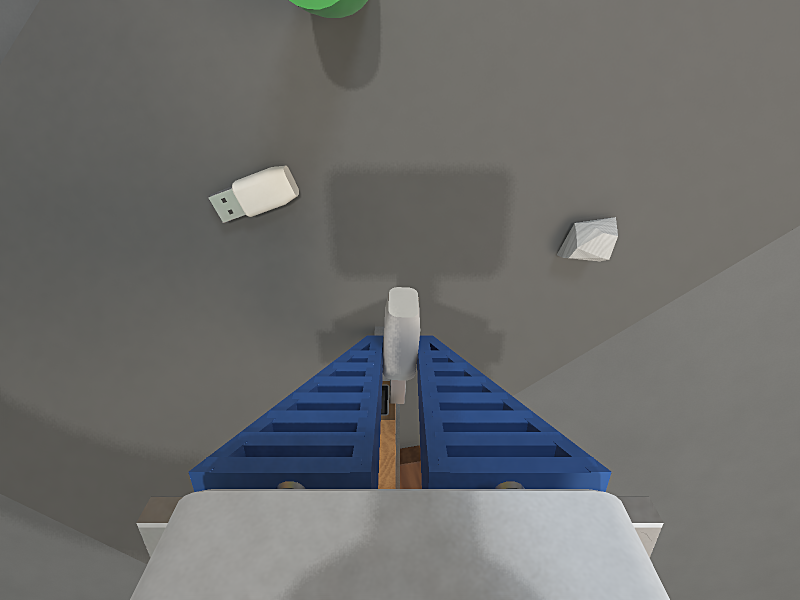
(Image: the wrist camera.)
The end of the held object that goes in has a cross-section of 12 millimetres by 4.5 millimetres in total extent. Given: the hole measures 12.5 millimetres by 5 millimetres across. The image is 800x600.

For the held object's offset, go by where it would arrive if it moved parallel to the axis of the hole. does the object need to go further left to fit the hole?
yes

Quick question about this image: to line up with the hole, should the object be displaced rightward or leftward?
It should be displaced leftward.

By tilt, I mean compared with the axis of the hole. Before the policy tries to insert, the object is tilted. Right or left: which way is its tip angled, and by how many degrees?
Left, 3 degrees

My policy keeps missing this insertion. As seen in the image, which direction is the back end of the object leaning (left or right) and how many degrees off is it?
Right, 3 degrees

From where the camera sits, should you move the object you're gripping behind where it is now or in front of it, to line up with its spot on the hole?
In front

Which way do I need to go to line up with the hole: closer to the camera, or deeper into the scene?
Closer to the camera.

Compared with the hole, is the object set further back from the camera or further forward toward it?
Further back

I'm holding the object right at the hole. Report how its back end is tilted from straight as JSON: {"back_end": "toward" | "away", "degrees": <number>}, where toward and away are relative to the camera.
{"back_end": "toward", "degrees": 8}
